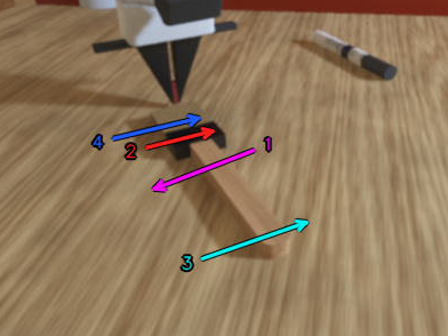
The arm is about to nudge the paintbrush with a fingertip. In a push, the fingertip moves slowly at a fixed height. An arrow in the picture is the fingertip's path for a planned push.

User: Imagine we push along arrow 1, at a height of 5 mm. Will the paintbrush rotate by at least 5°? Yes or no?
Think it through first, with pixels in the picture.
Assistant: The push goes from [253, 150] to [154, 188].
In the picture, it goes mostly left.
The center of mass is at [205, 152].
The push's line passes below the center of mass.
Pushing left, below the center of mass, turns it clockwise.
Answer: Yes
